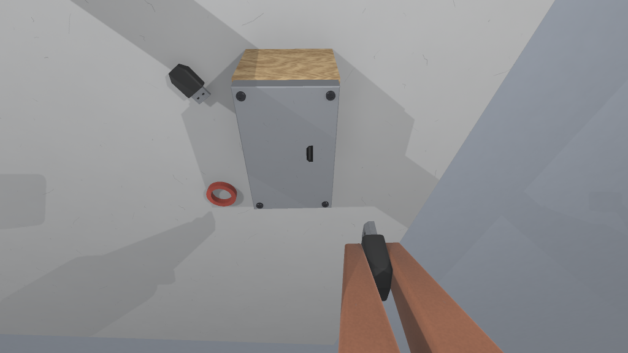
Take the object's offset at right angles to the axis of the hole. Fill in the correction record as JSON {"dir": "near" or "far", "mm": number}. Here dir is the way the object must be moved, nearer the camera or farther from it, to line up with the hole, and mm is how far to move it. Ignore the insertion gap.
{"dir": "far", "mm": 7.2}
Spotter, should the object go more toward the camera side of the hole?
No
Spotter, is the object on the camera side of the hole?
Yes
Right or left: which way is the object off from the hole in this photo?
It's off to the right.
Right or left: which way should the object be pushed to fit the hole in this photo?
It should be pushed to the left.
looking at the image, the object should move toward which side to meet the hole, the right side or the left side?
the left side
